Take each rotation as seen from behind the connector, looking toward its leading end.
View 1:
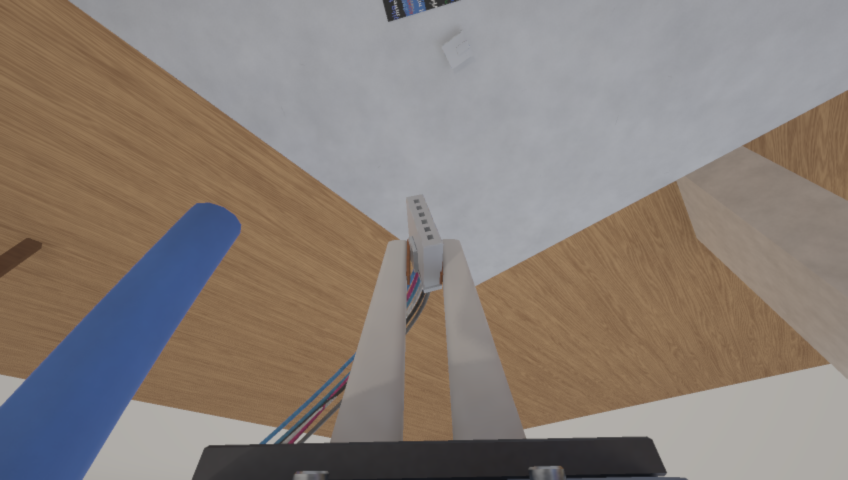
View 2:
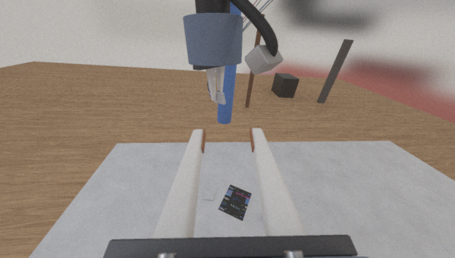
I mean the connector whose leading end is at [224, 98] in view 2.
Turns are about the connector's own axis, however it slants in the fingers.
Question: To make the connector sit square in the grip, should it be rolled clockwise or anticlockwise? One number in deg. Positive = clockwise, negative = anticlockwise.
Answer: -14
